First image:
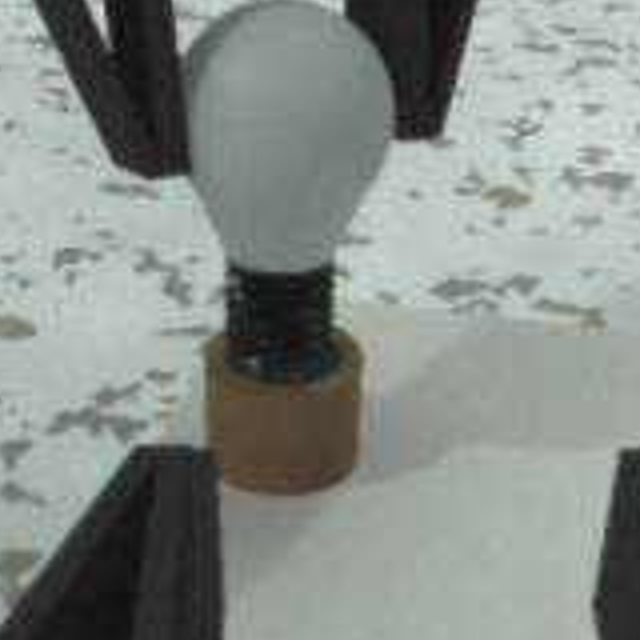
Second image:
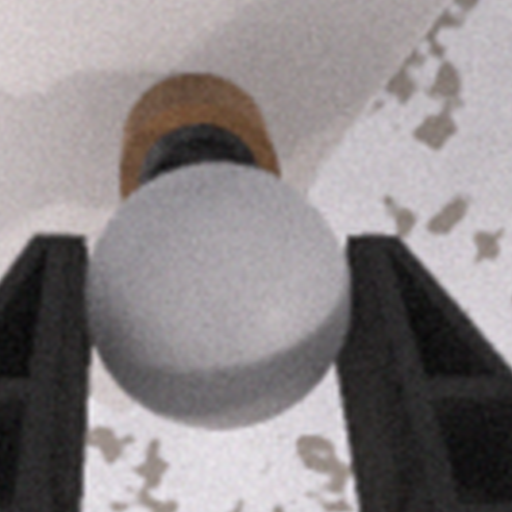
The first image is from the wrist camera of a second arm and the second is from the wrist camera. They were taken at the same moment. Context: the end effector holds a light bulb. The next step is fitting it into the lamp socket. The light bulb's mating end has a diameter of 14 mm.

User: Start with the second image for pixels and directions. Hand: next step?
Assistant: It's lined up and straight, so push it straight in.
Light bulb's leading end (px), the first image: (279,346)
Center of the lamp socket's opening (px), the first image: (283,354)
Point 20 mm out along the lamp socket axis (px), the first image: (284,209)
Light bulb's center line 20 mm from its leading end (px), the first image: (280,199)
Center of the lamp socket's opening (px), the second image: (199,180)
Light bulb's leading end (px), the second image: (203,186)
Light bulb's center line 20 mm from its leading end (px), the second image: (212,253)
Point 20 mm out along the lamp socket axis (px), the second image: (207,246)
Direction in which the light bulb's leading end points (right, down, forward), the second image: [0.00, -0.47, 0.88]
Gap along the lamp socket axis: 1.2 mm
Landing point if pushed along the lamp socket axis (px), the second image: (203,182)
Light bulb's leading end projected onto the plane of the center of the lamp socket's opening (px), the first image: (279,354)
